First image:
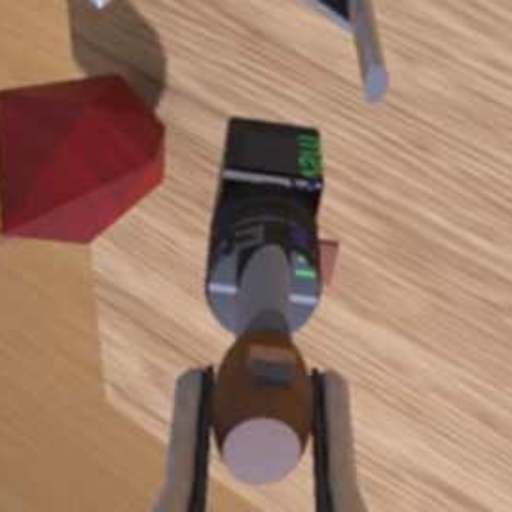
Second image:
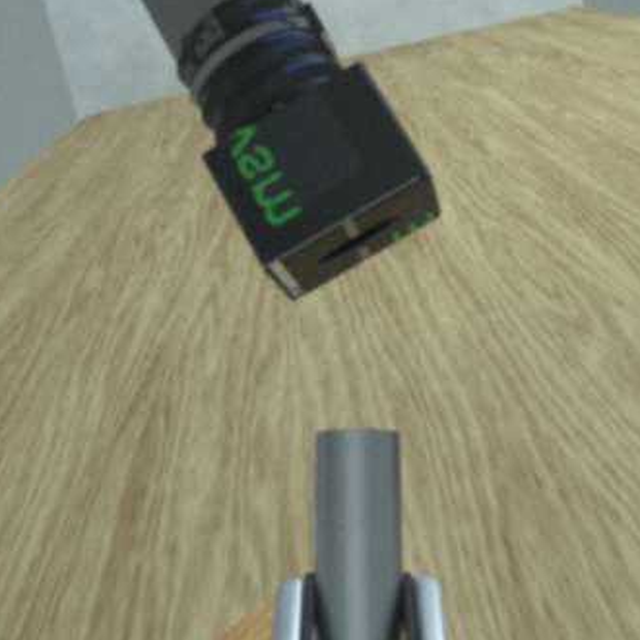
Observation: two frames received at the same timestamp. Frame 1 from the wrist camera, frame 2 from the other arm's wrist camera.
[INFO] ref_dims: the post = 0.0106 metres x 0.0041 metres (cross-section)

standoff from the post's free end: 16 mm
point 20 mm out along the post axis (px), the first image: [396, 188]
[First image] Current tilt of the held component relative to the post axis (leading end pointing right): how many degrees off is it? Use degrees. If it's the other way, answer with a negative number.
1.9
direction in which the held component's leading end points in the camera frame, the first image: [0.00, -0.46, 0.89]
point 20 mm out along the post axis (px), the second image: [357, 286]
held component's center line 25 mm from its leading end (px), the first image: [263, 270]
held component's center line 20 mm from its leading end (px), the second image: [276, 102]
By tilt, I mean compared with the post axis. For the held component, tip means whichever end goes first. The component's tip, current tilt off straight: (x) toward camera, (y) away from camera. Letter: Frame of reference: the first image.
y
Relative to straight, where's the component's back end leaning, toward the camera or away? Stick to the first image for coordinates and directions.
It's leaning toward the camera.
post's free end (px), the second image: [358, 433]
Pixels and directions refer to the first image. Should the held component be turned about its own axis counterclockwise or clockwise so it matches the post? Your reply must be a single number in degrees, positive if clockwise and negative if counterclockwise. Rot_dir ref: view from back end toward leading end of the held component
-12.2
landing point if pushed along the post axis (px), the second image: [358, 374]
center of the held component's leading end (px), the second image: [358, 242]
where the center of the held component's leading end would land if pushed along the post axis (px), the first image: [254, 97]
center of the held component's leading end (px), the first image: [264, 178]
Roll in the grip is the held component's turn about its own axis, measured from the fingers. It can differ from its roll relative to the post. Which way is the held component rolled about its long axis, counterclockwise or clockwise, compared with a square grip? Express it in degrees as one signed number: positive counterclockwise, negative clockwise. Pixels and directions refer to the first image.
-7.8
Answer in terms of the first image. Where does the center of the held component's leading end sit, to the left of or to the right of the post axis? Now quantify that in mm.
20 mm left
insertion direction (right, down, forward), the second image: [0.00, 0.93, -0.38]
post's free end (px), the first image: [376, 85]
